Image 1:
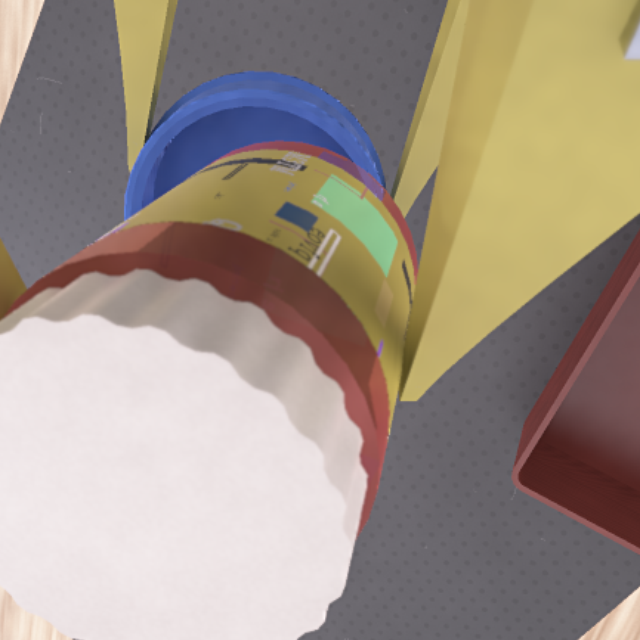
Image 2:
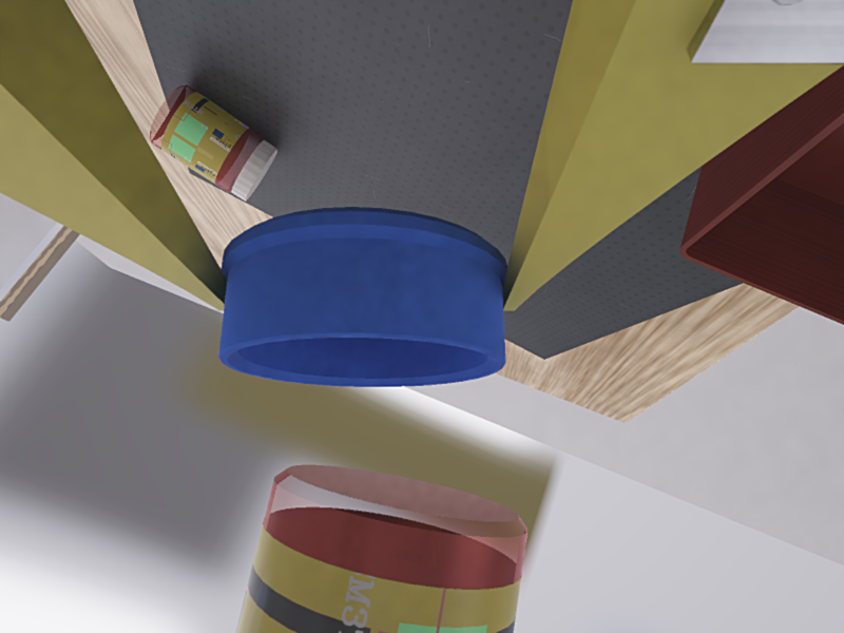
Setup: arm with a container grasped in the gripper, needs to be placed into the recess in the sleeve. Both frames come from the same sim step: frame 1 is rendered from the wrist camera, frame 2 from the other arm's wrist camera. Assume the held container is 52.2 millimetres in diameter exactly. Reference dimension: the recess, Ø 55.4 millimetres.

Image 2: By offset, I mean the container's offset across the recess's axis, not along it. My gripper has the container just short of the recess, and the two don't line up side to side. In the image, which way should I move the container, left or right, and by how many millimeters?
Left, 8.4 mm

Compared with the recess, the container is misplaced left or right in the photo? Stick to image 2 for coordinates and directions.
Right

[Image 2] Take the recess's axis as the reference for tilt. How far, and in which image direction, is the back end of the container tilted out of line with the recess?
11° to the left

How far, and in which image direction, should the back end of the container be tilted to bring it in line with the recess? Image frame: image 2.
11° to the right

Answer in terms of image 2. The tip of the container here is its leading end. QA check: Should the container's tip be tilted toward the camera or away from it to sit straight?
The tip should be tilted 5° away from the camera.

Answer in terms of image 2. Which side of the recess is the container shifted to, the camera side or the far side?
The camera side, 2.9 mm.

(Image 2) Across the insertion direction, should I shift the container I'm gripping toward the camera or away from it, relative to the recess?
I should shift it away from the camera.
